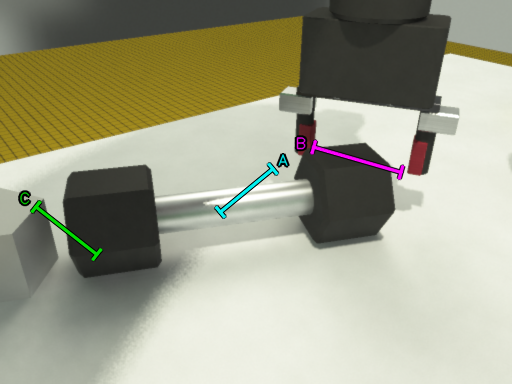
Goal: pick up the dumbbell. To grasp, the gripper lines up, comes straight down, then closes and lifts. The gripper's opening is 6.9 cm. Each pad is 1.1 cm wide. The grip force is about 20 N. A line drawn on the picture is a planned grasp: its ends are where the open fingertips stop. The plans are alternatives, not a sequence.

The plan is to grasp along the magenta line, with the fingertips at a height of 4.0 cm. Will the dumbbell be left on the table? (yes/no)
yes

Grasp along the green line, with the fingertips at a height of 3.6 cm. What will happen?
A finger hits the pentagonal plastic block on the way in.
